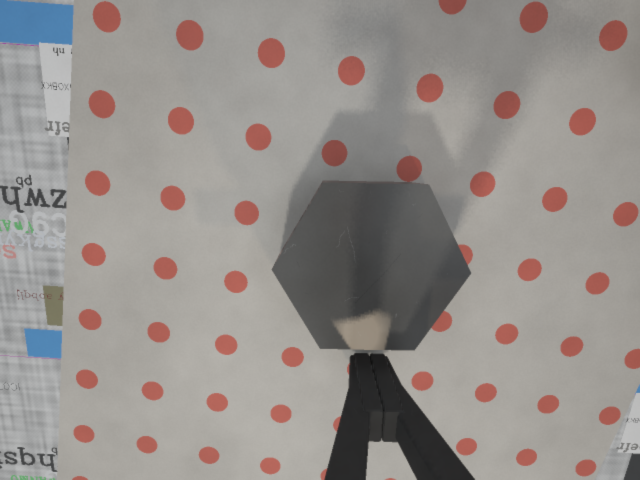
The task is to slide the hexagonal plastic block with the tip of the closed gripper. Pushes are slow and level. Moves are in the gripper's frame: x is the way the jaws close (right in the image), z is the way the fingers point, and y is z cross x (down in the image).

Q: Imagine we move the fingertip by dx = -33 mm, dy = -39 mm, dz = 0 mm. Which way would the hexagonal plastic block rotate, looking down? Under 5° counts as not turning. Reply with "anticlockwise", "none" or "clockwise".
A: clockwise

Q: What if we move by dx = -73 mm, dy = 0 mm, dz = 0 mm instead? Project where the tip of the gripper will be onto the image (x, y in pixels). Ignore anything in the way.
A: (224, 361)

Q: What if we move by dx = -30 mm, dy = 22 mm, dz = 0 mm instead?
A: (308, 401)

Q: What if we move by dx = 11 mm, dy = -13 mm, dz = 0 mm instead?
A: (391, 342)
